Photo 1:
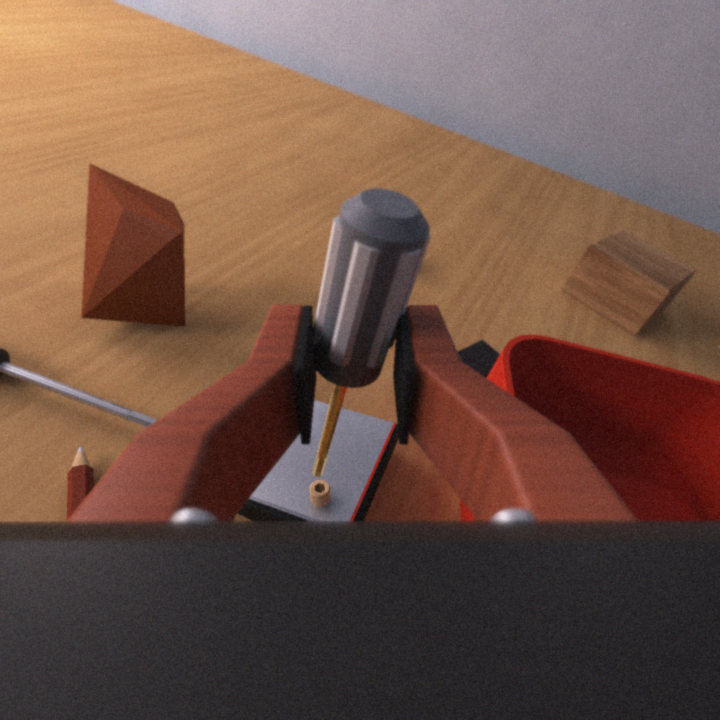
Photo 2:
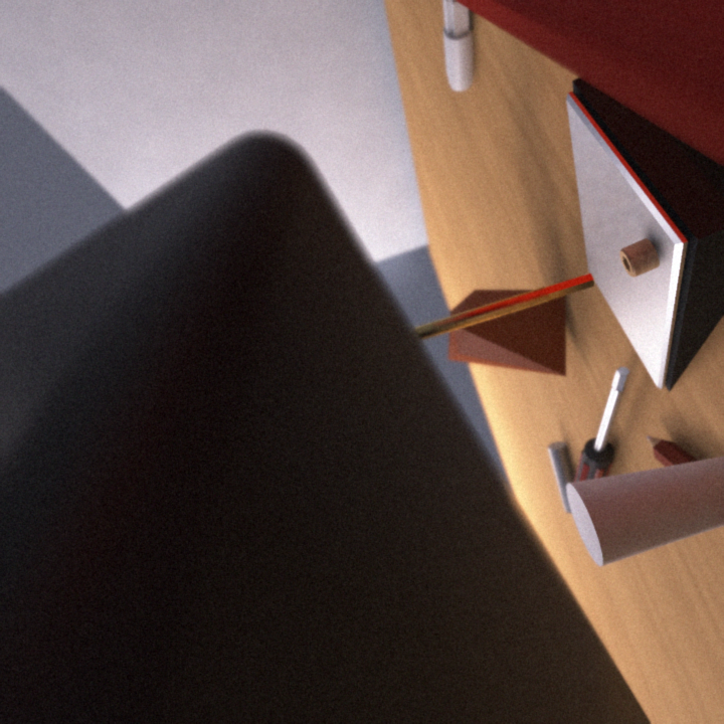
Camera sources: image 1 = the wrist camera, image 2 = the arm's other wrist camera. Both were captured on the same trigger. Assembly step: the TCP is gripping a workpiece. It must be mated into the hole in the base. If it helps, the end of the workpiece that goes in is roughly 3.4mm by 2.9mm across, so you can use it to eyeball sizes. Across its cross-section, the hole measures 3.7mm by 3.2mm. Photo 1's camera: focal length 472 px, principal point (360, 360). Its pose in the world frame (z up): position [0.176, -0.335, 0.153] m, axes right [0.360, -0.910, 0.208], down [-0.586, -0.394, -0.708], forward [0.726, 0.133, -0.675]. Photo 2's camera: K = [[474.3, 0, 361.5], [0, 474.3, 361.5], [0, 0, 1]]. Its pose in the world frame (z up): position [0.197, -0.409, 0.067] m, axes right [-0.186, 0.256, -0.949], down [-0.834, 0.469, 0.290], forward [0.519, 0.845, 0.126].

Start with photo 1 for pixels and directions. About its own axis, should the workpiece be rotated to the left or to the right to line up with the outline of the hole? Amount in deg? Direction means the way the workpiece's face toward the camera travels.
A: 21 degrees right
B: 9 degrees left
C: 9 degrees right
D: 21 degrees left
D

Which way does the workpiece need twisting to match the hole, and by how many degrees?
Clockwise, 21°

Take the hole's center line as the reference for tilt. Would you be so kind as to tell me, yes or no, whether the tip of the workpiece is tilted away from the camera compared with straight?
Yes

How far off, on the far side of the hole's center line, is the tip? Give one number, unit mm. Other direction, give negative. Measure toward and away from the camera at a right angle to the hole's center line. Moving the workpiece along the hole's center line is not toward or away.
0.3
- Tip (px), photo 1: (317, 473)
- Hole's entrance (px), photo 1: (319, 487)
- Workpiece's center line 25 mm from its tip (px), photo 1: (330, 423)
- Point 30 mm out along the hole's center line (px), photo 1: (314, 422)
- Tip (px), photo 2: (591, 279)
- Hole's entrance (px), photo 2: (626, 263)
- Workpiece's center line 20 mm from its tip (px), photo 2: (501, 307)
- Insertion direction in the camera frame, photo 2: [0.87, -0.38, -0.30]
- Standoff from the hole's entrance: 7.1 mm
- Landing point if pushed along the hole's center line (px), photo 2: (626, 264)
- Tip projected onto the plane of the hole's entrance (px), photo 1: (318, 487)

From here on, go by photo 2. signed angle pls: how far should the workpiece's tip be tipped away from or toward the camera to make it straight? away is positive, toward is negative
-11°

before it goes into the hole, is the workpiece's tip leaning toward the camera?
no
